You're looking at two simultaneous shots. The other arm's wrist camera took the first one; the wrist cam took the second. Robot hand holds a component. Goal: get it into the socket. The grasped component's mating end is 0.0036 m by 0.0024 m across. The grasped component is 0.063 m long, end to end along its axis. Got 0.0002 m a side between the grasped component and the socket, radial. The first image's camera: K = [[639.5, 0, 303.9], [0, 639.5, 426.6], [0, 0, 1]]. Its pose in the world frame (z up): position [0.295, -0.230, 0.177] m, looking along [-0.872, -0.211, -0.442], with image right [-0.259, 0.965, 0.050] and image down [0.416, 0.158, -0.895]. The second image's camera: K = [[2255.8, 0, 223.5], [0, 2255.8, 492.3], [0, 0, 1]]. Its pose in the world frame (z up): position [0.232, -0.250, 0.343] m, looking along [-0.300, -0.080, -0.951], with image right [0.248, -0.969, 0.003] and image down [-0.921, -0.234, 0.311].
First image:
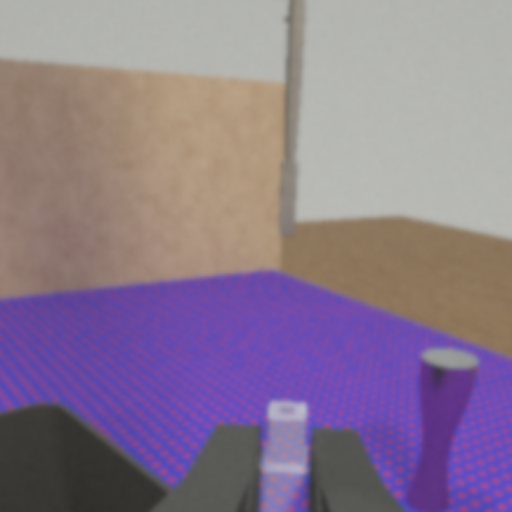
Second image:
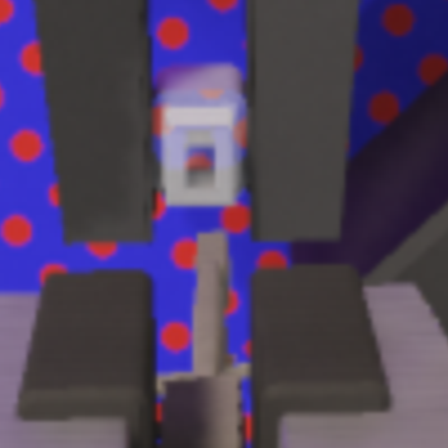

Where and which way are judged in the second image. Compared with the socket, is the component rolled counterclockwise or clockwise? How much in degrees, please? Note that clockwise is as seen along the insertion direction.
Hard to tell from this view: probably between 8.0° clockwise and 20.0° counterclockwise. I'd look again from closer, or from another side.
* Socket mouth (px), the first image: [287, 409]
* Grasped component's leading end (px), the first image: [286, 235]
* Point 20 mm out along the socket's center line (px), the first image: [292, 297]
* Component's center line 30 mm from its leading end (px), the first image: [296, 15]
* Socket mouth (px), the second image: [199, 167]
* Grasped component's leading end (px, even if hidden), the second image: [214, 250]
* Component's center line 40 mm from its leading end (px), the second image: [209, 410]
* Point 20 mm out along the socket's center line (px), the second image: [199, 220]
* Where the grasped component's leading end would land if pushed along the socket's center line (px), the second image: [213, 167]
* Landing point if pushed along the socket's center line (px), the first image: [280, 409]
